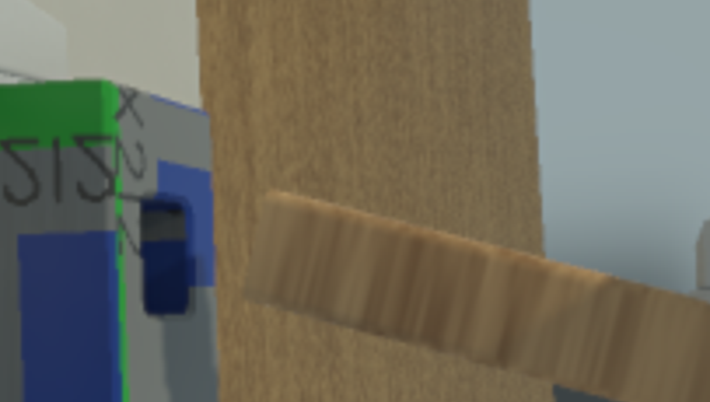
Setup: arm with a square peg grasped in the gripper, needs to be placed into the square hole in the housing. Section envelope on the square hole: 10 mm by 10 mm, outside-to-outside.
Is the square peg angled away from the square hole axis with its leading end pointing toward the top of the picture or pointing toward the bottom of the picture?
Up
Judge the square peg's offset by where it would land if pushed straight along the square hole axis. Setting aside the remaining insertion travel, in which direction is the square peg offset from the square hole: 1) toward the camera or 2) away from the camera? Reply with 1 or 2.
2
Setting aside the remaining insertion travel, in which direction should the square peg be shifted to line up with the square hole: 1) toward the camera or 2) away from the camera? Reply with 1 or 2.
1
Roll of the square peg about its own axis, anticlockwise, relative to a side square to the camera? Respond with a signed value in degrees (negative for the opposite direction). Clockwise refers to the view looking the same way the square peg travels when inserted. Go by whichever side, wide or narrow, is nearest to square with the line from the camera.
3
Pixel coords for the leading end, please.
(273,246)
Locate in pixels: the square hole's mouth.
(169,257)
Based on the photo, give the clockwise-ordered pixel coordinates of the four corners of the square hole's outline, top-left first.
(141,194), (190,203), (194,314), (145,315)
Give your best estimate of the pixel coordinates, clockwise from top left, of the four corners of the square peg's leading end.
(266,188), (305,196), (279,300), (240,300)
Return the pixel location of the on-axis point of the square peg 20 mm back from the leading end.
(494,304)
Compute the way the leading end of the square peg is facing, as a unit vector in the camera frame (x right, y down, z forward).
[-0.95, -0.25, 0.16]
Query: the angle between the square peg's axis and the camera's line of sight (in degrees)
70 degrees
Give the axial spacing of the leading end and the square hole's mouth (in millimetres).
8.9 mm
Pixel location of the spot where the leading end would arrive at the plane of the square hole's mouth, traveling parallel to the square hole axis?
(176,250)
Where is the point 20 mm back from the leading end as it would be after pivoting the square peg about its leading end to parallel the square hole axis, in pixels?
(501,238)
